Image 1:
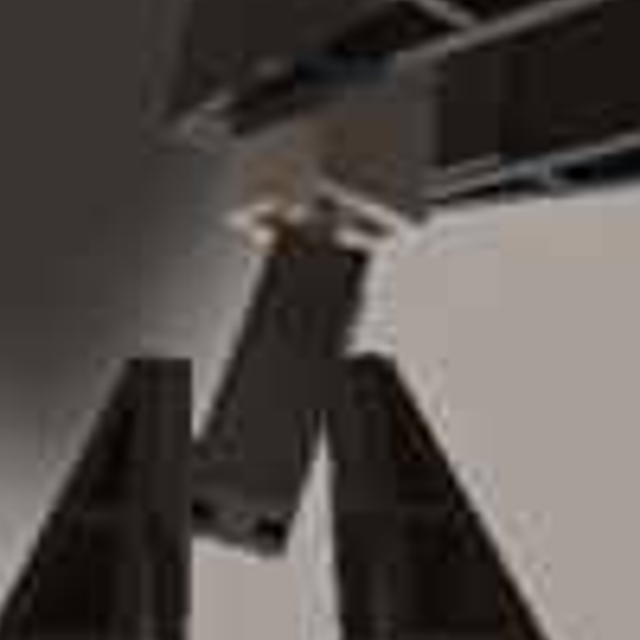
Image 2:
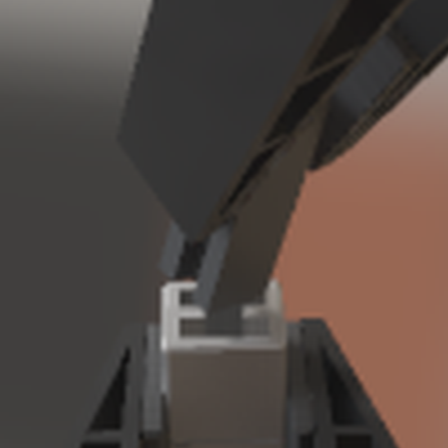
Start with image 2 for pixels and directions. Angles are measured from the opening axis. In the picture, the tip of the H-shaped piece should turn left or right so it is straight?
right

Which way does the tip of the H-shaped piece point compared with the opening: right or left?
Left

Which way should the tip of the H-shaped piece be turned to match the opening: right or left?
Right

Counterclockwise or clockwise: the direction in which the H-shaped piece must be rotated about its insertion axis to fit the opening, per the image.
clockwise

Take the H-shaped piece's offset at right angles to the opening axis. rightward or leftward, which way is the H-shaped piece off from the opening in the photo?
leftward
